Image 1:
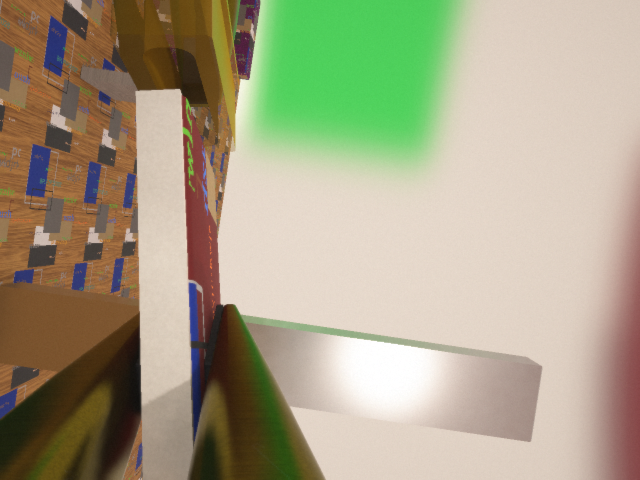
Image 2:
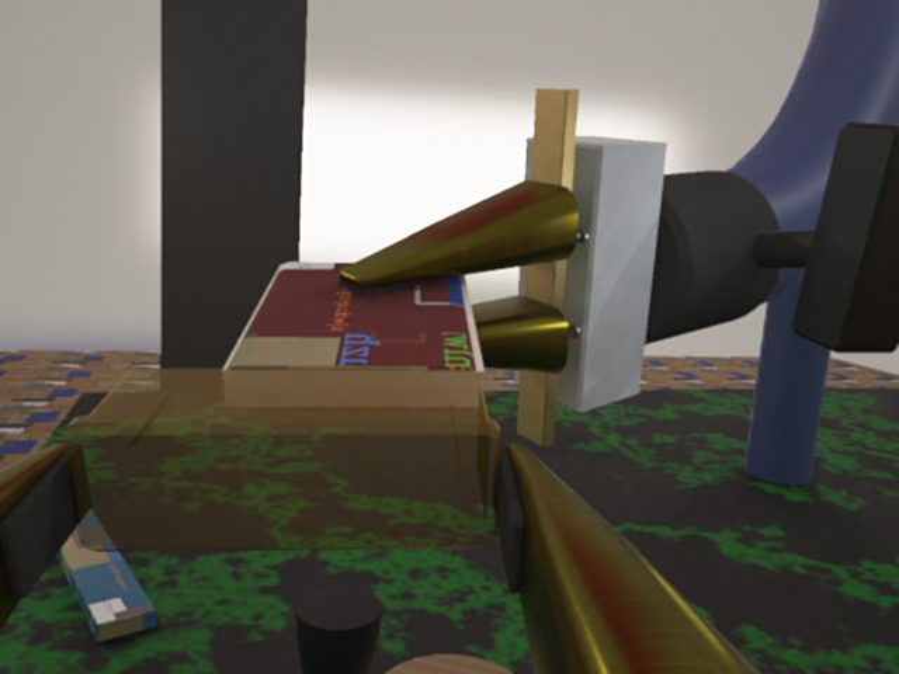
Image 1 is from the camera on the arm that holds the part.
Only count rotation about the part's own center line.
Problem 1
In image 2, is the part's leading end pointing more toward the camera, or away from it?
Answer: toward

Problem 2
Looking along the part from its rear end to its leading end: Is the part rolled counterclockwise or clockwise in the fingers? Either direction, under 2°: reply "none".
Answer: none
